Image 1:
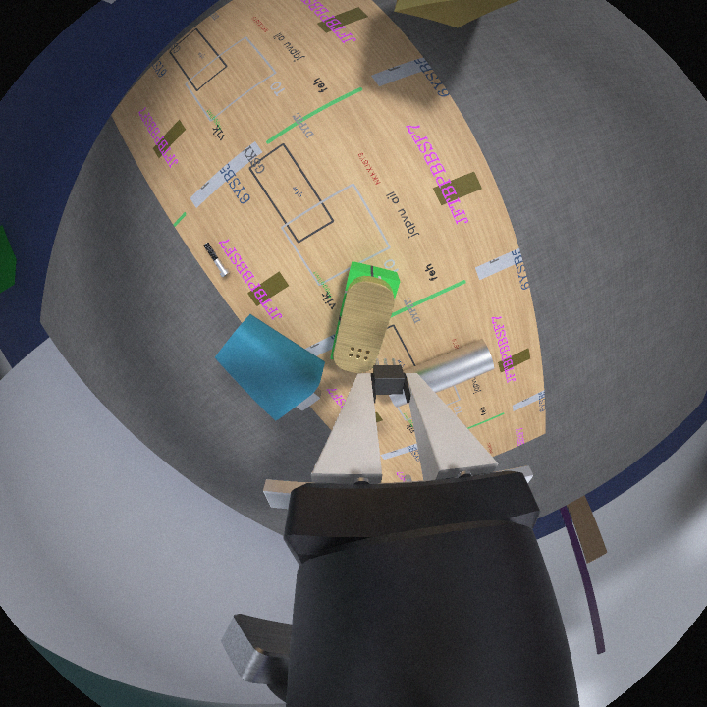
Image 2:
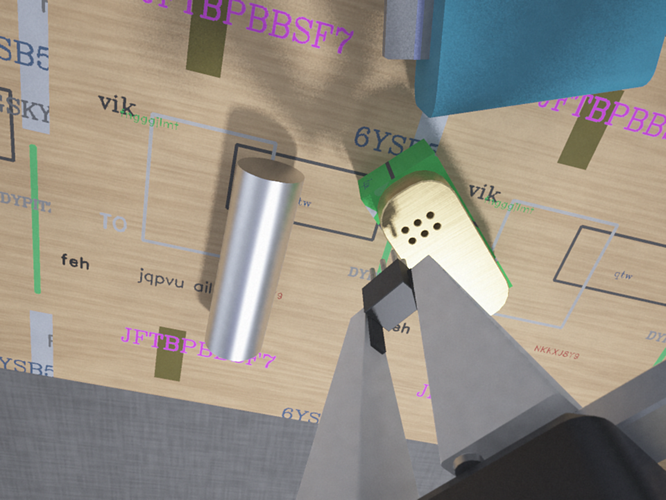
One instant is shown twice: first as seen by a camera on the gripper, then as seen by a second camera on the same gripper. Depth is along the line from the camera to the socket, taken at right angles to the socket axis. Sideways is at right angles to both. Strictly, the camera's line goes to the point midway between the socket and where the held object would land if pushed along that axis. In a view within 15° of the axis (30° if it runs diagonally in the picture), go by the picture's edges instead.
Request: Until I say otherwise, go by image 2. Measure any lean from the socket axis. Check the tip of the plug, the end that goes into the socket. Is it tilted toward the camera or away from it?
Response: Toward the camera
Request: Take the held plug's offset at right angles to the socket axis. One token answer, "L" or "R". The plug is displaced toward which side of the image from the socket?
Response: L
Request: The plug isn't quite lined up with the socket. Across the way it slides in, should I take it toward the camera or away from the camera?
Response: toward
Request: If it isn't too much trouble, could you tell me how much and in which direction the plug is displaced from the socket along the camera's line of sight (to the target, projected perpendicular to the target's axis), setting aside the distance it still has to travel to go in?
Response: 6 mm away from the camera
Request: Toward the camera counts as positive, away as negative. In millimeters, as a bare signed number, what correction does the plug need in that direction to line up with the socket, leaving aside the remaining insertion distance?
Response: 6
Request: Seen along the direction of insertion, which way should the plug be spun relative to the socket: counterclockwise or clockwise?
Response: It should be spun clockwise.
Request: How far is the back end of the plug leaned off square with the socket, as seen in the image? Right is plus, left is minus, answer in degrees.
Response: -2°
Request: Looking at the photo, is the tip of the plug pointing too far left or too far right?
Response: It's pointing too far right.
